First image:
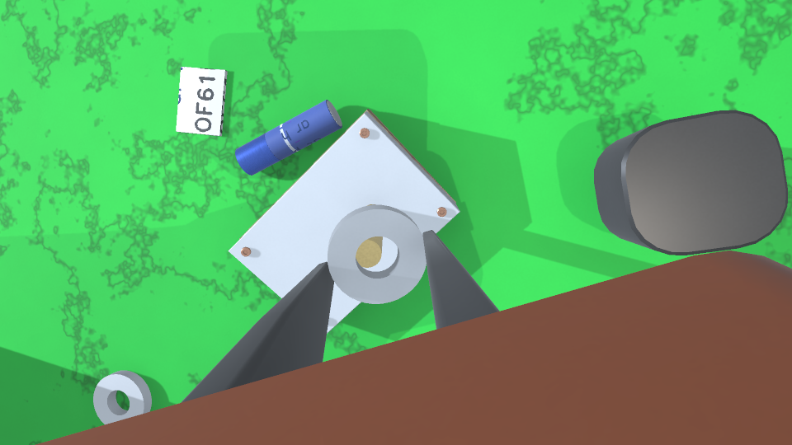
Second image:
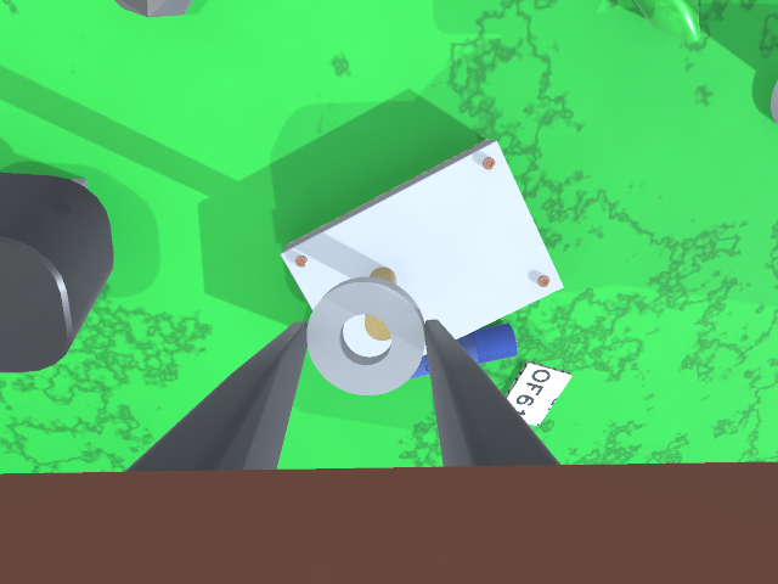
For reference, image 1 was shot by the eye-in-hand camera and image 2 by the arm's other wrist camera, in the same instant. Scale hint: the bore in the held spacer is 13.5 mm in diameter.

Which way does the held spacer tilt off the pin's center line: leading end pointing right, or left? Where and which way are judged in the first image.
Left
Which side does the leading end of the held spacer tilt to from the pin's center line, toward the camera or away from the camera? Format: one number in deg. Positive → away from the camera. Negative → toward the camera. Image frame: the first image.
2
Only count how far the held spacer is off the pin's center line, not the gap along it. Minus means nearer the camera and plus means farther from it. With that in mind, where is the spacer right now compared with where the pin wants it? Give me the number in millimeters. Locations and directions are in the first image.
-2.5 mm
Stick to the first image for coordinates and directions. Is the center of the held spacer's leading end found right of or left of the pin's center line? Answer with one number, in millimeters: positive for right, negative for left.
2.9
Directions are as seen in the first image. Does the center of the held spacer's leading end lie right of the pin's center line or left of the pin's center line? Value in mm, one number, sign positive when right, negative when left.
2.9
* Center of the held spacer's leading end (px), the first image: (376, 251)
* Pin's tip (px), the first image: (366, 253)
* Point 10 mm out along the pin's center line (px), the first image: (365, 264)
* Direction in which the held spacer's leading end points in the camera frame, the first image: [-0.12, -0.25, 0.96]
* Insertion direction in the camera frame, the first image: [-0.01, -0.27, 0.96]
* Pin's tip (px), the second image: (382, 324)
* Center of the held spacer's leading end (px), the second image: (368, 332)
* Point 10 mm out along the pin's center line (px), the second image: (382, 336)
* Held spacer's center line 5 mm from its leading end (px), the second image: (365, 338)
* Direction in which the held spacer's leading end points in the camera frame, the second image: [0.10, -0.24, 0.97]
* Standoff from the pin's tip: 3.8 mm
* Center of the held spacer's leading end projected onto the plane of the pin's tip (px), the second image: (368, 328)
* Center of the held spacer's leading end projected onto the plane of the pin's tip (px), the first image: (376, 247)
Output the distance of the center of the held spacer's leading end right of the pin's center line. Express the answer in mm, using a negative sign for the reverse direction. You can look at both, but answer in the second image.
-3.6
